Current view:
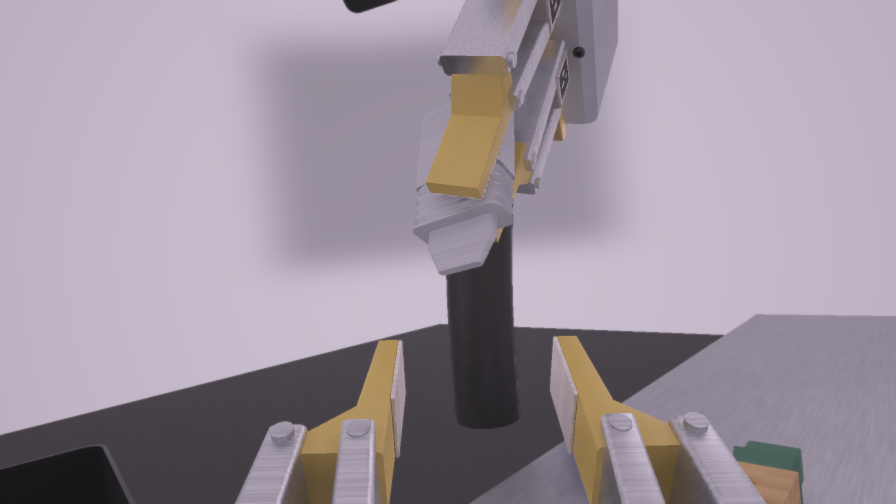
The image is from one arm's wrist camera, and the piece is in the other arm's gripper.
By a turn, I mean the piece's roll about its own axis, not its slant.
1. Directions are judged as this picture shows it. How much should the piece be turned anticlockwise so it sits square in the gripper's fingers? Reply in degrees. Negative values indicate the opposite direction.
-17.9
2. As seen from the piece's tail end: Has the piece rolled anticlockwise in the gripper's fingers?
no
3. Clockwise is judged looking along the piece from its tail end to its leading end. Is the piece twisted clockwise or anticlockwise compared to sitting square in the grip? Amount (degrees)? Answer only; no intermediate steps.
clockwise, 17.9°
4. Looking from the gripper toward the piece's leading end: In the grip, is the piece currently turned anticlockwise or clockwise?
clockwise
